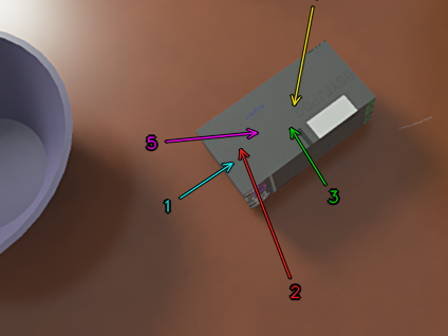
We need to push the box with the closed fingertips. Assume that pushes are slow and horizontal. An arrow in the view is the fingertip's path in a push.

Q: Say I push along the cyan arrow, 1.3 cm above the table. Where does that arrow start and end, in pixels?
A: From [180, 198] to [232, 163]

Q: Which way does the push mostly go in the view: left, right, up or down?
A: right

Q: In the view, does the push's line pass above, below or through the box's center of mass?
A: Through it

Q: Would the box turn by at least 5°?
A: No
